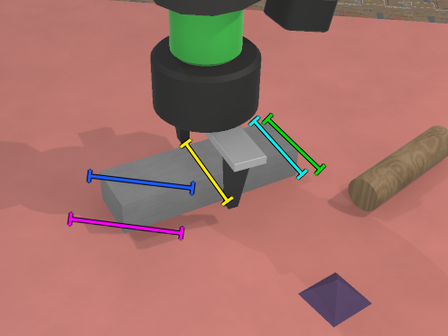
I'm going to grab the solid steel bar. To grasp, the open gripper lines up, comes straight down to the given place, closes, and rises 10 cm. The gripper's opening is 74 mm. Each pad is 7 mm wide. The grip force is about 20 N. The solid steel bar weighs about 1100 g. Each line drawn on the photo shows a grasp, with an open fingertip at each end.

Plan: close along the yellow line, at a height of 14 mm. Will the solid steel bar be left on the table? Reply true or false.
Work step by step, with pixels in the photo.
Open fingertips: [185, 143] and [227, 201]
Way in: clear.
The fingers overlap it by 11 mm from their tips.
Width at the pads: 41 mm
Once gripped, the pads press on it head-on.
Weight: about 1100 g
Center of mass: [201, 173], 3 mm horizontally from the middle of where it's gripped
The pads can hold that.
Answer: false
